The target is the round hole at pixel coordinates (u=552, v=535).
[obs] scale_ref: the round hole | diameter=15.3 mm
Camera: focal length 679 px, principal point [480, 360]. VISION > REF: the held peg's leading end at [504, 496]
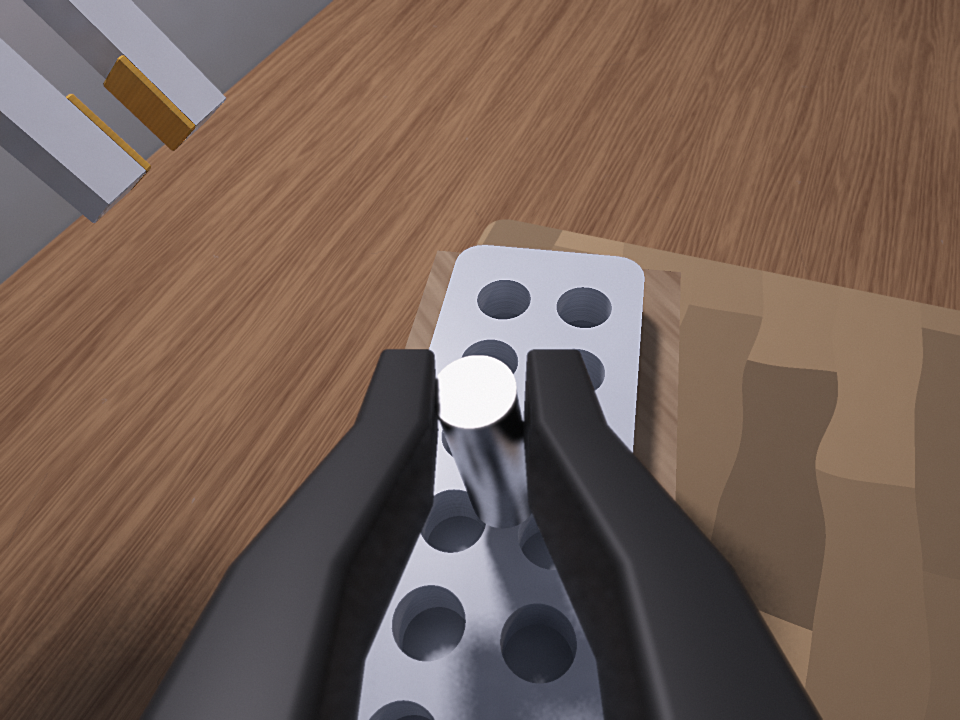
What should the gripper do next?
Tilt the held peg's back end 5° right, pivoting on its bottom. Shift the held peg 10 mm right and 5 mm towards the camera. Then push it straight in.
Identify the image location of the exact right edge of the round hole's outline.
[587, 535]
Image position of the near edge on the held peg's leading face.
[504, 528]
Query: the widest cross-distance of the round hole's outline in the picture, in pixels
70
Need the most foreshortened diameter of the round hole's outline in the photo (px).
65
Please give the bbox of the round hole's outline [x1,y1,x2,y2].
[517, 503, 587, 569]
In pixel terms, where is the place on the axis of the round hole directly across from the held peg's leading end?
[553, 518]
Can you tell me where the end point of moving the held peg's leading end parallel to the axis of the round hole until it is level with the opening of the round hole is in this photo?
[505, 514]
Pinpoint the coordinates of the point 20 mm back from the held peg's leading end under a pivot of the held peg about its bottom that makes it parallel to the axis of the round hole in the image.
[500, 449]
